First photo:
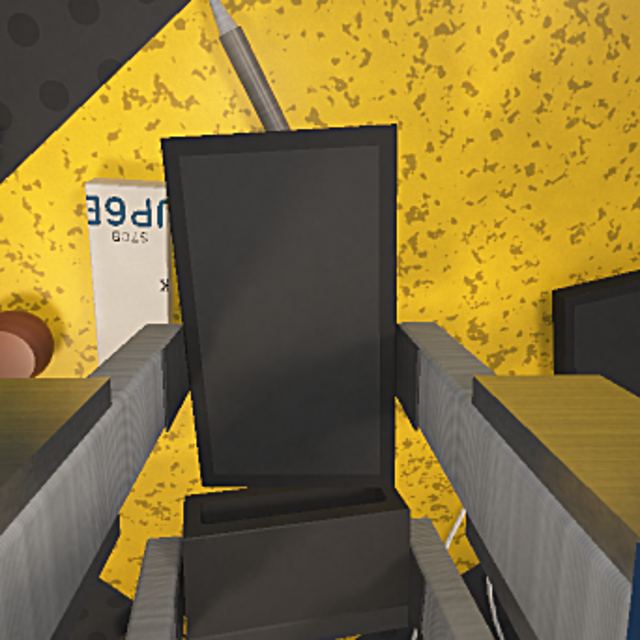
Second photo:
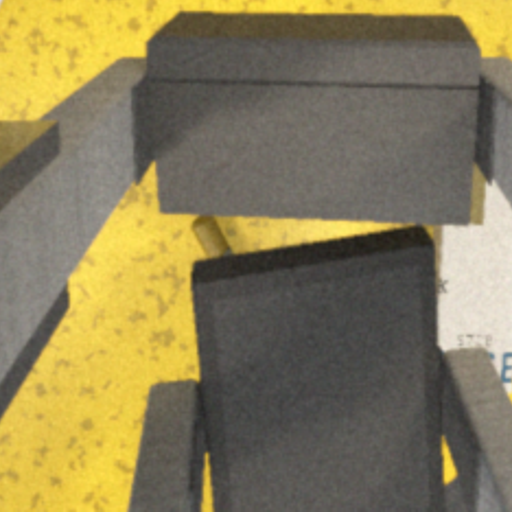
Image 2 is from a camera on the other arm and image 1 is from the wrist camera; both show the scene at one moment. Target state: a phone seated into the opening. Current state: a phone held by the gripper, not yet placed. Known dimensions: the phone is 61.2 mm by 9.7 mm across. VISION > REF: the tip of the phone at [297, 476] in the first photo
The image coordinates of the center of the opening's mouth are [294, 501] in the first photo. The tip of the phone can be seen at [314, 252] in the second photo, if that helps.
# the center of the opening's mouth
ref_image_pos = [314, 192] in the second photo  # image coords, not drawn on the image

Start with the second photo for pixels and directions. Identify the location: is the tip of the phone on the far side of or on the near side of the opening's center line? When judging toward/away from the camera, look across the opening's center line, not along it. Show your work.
The second photo: tip at [314, 252], opening at [314, 192]
The first photo: tip at [297, 476], opening at [294, 501]
Let g be the gap along the axis, d the offset away from the second photo's camera, and s the offset to the right in the second photo
s ≈ -0.2 mm
In the second photo it looks 14.0 mm out along the axis: 0.83 g - 0.56 d = 14.0
In the first photo it looks 7.2 mm out along the axis: 0.82 g + 0.56 d - 0.07 s = 7.2
Solving: g = 12.8 mm, d = -6.0 mm
=> Near side

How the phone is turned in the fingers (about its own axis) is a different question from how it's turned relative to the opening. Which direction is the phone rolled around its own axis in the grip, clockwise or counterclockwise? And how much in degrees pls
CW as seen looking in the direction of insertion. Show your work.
Across its tip, its midline runs from [190, 272] to [429, 232]
Square in the fingers, that would run from [191, 268] to [431, 236]
So it's rolled about 3° clockwise
=> Clockwise, 3 deg

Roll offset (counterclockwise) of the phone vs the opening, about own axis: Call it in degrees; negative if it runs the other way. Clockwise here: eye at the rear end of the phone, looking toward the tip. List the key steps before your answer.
Across its tip, its midline runs from [190, 272] to [429, 232]
Matched to the opening, that would run from [195, 253] to [437, 250]
So it's rolled about 14° clockwise
=> -14

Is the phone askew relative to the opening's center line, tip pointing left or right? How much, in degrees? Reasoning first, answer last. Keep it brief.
Tip at [314, 252]
50 mm back along its center line: [326, 428]
If it were straight, that would be at [315, 409]
The difference has a component of 10.7 px right
At about 3.73 px/mm, that's 10.7 / 3.73 = 2.9 mm
Its rear end leans asin(2.9 / 50) = 3° that way, so its tip points left
=> Left, 3 deg

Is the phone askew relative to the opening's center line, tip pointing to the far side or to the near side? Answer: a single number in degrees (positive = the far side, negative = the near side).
7
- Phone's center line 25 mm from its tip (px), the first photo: [293, 408]
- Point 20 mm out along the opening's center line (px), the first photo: [294, 446]
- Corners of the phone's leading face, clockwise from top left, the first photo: [207, 467], [391, 466], [395, 487], [200, 487]
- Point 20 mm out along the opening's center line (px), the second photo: [315, 259]
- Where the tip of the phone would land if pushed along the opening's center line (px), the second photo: [313, 207]
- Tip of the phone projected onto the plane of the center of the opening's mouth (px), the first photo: [297, 513]
